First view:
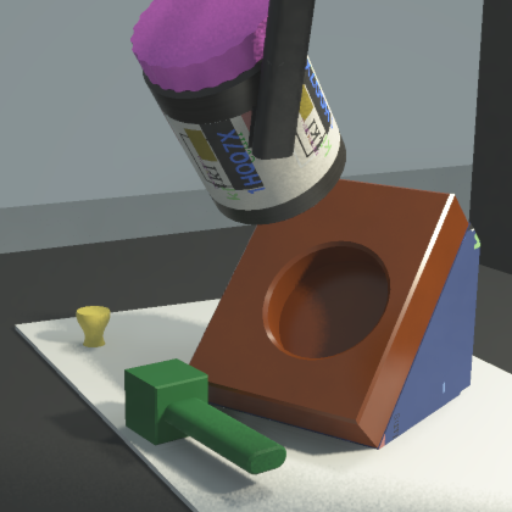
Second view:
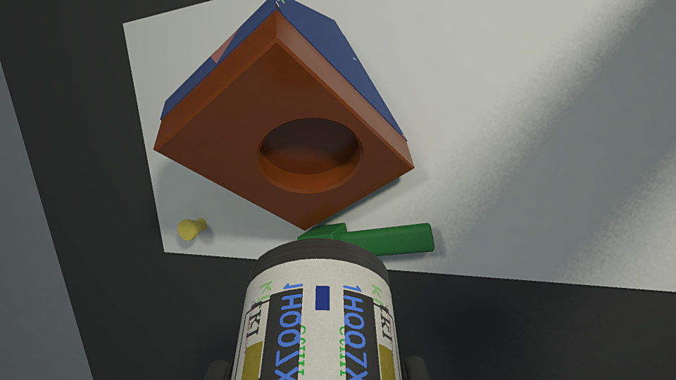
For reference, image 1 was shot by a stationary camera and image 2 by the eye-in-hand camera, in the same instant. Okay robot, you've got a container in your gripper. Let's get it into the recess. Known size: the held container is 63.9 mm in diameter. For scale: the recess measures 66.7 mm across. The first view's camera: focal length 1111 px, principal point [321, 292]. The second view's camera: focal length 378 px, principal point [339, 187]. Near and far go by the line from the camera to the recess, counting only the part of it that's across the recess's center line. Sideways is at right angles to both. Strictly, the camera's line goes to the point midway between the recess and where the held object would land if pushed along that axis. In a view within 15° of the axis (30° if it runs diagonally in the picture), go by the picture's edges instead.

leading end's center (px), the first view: [279, 174]
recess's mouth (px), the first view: [325, 298]
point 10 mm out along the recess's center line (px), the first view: [318, 289]
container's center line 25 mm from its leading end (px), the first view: [260, 134]
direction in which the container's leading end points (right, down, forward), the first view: [0.31, 0.61, 0.72]
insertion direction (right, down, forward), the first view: [0.37, 0.50, 0.78]
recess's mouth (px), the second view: [310, 159]
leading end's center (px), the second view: [319, 278]
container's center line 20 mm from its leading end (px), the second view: [318, 318]
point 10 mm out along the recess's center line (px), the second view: [311, 170]
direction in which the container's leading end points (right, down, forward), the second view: [-0.02, -0.70, 0.72]
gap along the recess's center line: 93.3 mm
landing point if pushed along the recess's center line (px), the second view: [308, 141]
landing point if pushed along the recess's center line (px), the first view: [352, 280]

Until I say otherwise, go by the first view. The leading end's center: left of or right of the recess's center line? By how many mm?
16.8 mm right

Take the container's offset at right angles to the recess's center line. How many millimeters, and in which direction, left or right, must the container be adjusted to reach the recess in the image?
16.8 mm, left

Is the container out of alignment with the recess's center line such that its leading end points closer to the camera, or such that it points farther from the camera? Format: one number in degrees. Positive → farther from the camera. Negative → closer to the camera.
-5

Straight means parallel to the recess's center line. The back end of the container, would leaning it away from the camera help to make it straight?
No

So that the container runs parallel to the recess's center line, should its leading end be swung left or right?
right

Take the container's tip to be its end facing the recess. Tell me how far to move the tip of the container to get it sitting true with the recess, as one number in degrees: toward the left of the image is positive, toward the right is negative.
-6°

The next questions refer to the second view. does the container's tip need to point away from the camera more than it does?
no

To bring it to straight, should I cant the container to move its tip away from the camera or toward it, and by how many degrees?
Tip toward the camera, 6°
